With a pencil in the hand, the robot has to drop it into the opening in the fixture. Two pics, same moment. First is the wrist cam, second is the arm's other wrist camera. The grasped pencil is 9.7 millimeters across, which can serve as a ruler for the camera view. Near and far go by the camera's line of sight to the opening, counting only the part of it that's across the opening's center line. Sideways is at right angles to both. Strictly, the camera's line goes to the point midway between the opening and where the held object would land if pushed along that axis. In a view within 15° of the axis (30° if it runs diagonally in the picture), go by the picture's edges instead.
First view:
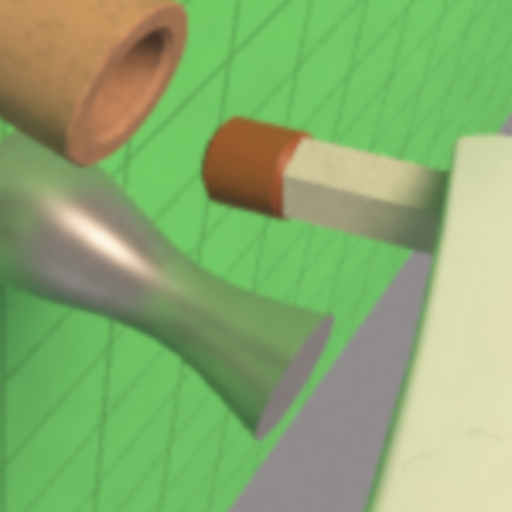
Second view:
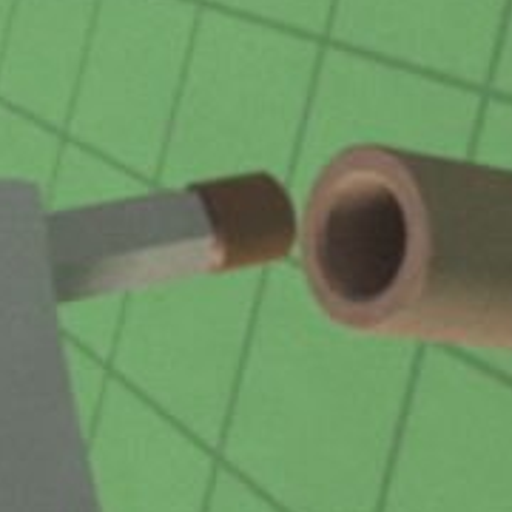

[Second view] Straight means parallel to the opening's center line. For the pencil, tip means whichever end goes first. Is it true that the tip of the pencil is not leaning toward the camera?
No
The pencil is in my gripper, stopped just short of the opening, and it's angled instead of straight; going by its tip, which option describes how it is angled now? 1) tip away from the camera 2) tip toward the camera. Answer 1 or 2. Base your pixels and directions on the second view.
2
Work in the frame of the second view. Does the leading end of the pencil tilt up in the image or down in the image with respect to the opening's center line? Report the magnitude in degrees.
up, 17 degrees
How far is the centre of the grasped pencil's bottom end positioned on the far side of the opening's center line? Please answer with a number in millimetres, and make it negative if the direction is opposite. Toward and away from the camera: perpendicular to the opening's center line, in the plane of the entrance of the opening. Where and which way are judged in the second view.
-1.5
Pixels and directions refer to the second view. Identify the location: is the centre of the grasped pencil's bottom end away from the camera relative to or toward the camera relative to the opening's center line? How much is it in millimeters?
toward, 1.5 mm
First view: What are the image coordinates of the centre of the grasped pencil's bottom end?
(221, 157)
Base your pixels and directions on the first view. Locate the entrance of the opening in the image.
(132, 85)
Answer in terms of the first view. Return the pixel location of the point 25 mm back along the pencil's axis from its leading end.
(426, 208)
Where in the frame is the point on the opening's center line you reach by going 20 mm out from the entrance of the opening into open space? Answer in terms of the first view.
(280, 174)
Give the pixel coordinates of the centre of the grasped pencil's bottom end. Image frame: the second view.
(277, 213)
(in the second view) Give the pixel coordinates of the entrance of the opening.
(359, 235)
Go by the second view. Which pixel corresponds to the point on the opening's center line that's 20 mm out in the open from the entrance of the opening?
(216, 213)
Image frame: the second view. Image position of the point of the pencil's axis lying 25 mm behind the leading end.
(65, 255)
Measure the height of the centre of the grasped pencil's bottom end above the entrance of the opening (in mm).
13.1 mm
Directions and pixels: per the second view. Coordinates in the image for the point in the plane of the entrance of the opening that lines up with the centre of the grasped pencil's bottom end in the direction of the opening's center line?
(369, 228)
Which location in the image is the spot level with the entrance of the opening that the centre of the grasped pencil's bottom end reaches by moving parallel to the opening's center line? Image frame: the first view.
(124, 99)
